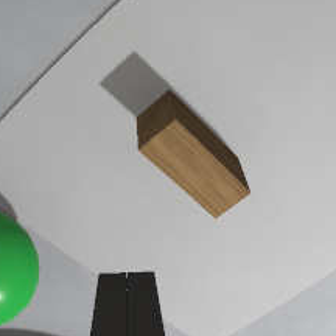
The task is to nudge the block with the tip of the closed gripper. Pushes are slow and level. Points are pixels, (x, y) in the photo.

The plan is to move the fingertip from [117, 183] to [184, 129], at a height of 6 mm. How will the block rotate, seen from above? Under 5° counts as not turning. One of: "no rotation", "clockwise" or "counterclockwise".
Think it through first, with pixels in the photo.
In the photo, it goes mostly right.
The center of mass is at [193, 154]. Projected to the push's height, it's at [190, 143].
The push's line passes above the center of mass.
Pushing right, above the center of mass, turns it clockwise.
Answer: clockwise
